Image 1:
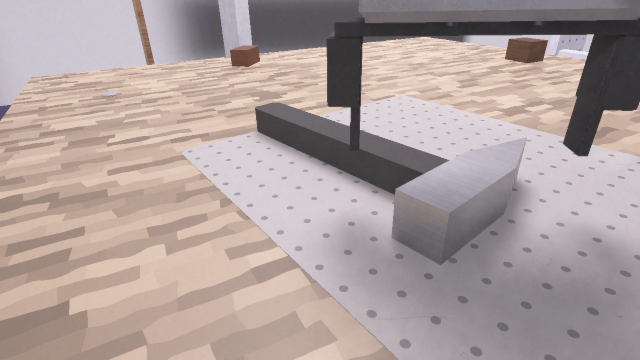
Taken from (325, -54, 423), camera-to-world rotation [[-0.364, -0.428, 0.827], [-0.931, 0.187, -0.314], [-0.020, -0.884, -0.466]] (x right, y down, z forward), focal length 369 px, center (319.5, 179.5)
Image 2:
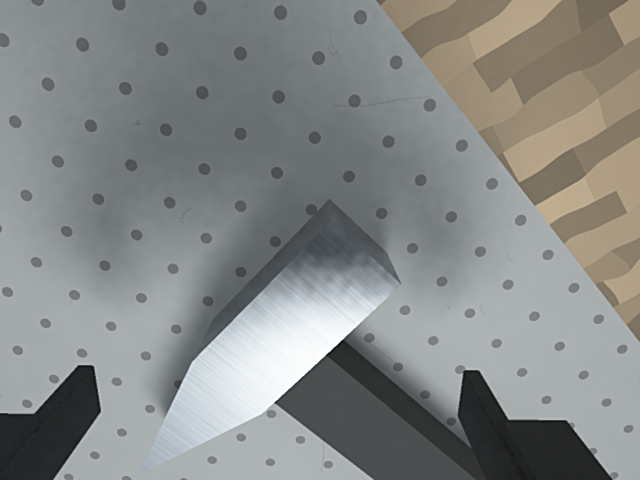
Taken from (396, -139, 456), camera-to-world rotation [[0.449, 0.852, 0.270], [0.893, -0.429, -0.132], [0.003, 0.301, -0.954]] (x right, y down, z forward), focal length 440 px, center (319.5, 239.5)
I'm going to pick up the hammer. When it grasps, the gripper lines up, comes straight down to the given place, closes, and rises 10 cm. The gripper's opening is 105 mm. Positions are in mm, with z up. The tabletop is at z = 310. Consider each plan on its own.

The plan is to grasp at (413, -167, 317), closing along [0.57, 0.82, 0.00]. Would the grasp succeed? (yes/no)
no

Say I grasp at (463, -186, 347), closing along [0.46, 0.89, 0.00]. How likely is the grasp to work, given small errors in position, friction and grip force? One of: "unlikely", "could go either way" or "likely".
unlikely
